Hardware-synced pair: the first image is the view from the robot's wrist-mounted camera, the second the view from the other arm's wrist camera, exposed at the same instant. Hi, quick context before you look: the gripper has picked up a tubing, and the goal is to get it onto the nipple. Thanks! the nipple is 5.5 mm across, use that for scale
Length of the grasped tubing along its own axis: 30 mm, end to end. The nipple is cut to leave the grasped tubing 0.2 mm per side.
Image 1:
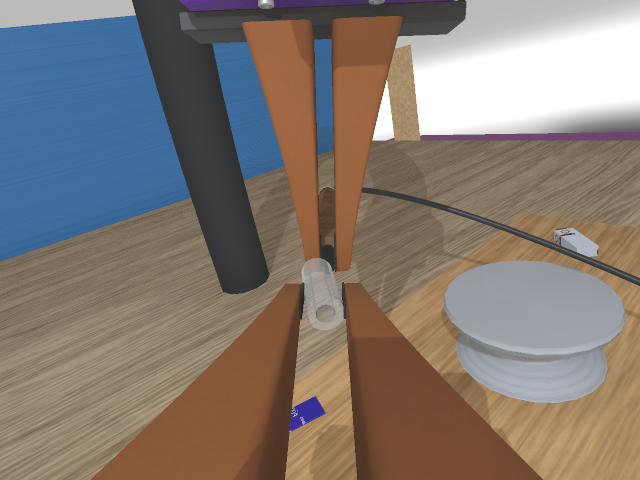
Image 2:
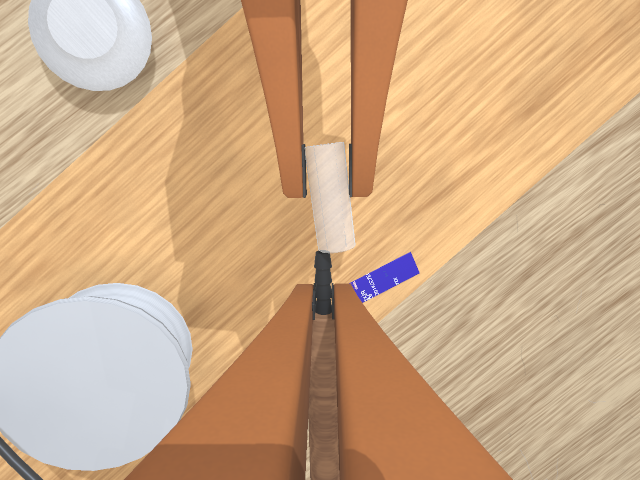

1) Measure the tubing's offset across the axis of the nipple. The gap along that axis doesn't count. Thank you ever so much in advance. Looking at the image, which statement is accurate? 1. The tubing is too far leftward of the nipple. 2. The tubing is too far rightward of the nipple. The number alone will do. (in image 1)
1
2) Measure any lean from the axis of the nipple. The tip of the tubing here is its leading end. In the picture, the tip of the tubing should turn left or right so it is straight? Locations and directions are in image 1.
right
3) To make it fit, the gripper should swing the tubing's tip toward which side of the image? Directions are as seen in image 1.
Right
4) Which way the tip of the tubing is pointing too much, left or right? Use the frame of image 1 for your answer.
It points too much to the left.
